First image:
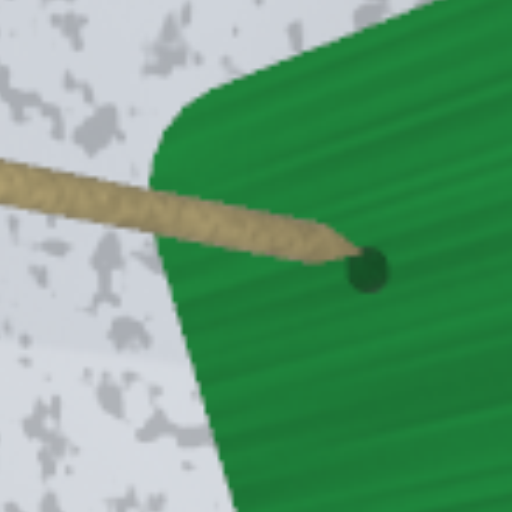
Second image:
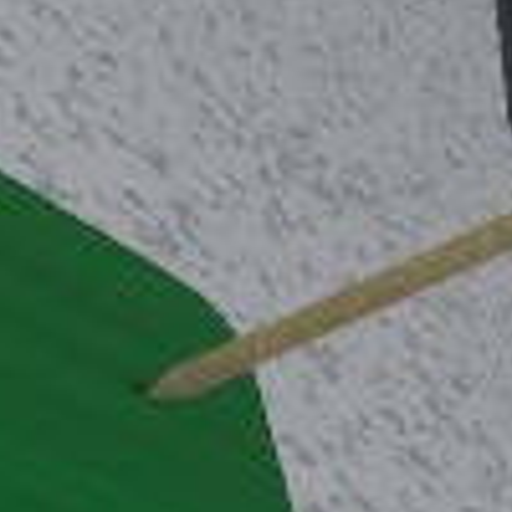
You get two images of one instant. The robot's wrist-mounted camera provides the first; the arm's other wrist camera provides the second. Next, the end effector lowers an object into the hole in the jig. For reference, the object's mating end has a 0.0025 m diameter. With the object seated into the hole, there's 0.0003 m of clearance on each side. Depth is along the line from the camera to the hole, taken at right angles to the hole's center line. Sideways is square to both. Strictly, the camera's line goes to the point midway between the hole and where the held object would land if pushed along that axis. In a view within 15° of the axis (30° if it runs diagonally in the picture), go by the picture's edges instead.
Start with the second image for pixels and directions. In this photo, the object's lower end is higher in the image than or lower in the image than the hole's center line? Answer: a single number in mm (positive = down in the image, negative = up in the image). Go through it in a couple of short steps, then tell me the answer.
Tip at [148, 397], hole at [142, 390]
Gap along the axis ≈ 0.5 mm
Pushed straight in, it lands at [144, 401]
Its miss has a component of 9.2 px down in the image
Scale that way ≈ 12.87 px/mm
Offset = 9.2 / 12.87 = 0.7 mm
Answer: 0.7

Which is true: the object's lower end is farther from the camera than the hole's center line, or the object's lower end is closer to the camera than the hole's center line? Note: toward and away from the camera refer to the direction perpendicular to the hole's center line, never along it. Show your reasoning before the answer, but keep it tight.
The second image: tip at [148, 397], hole at [142, 390]
The first image: tip at [357, 251], hole at [367, 270]
Let g be the gap along the axis, d the offset away from the second image's camera, and s the offset downward in the second image
s ≈ 0.7 mm
In the second image it looks -0.1 mm out along the axis: 0.9 g + 0.44 d = -0.1
In the first image it looks -1.3 mm across the axis (down is positive): 0.82 d - 0.57 s = -1.3
Solving: g = 0.4 mm, d = -1.1 mm
Answer: Closer

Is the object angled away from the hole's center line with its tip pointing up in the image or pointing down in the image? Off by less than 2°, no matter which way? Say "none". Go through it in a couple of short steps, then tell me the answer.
Tip at [148, 397]
30 mm back along its center line: [446, 260]
If it were straight, that would be at [404, 142]
The difference has a component of 110.8 px down in the image
At about 13.93 px/mm, that's 110.8 / 13.93 = 8.0 mm
Its tail end leans asin(8.0 / 30) = 15° that way, so its tip points up in the image
Answer: Up

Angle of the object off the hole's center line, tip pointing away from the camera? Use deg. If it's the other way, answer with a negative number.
14
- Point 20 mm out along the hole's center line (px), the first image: [183, 335]
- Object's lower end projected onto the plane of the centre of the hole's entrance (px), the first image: [361, 250]
